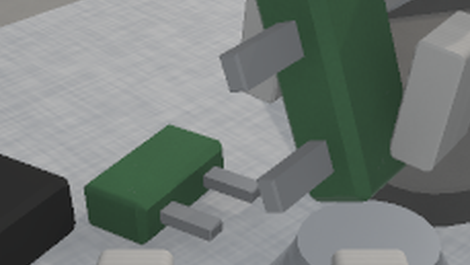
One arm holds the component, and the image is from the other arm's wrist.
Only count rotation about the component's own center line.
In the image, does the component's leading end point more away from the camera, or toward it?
toward

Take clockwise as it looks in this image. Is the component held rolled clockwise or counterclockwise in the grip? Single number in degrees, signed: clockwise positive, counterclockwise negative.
-28

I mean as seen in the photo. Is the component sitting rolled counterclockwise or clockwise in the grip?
counterclockwise

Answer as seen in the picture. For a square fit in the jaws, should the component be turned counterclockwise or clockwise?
clockwise
